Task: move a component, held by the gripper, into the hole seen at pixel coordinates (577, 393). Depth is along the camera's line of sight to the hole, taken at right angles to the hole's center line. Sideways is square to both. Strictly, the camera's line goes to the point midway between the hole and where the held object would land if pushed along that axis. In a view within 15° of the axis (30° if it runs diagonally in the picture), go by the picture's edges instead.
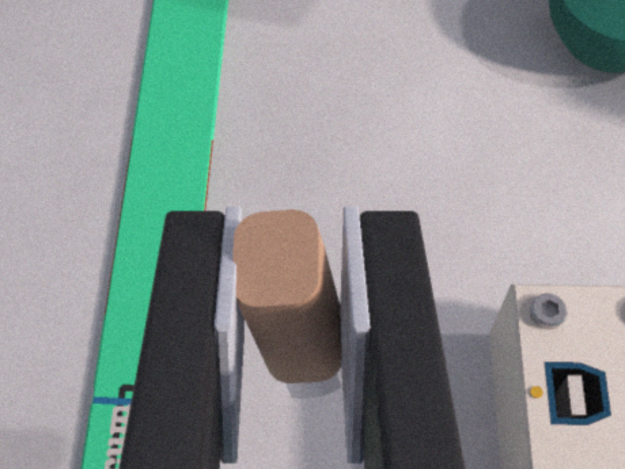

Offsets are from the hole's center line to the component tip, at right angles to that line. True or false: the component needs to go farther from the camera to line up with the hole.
True
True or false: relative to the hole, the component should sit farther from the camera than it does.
True
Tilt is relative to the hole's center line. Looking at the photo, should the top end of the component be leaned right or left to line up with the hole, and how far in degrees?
Right, 9°
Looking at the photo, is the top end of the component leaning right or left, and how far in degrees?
Left, 9°
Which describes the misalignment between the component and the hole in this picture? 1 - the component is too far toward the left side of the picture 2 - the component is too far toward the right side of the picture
1
